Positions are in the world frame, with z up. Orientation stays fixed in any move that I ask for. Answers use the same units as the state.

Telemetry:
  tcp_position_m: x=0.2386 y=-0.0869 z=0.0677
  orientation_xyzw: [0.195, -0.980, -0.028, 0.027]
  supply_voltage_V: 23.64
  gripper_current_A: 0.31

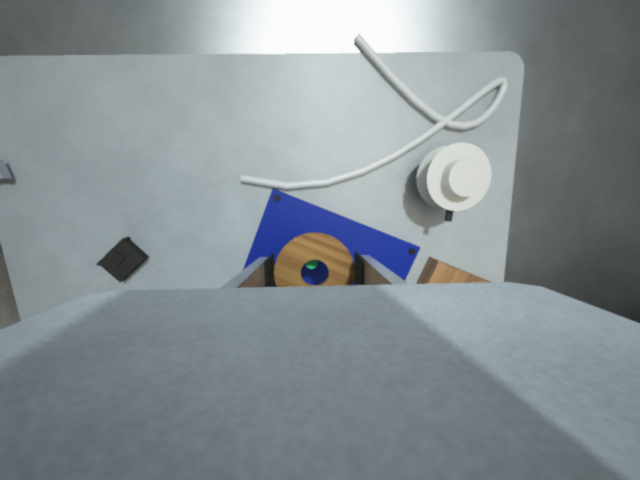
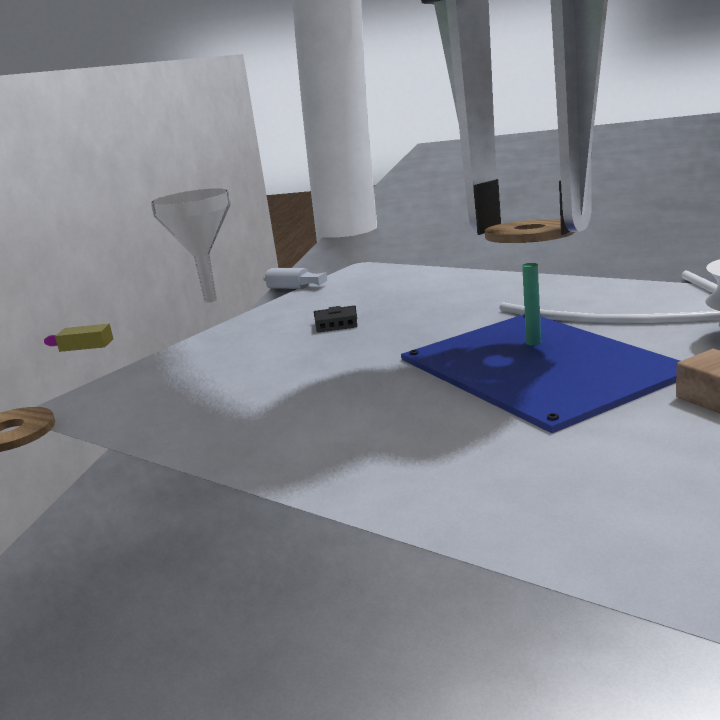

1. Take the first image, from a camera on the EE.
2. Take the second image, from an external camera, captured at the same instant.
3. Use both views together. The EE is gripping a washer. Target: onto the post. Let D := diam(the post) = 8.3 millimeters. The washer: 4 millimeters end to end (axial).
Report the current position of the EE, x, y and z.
x=0.2386 y=-0.0869 z=0.0677
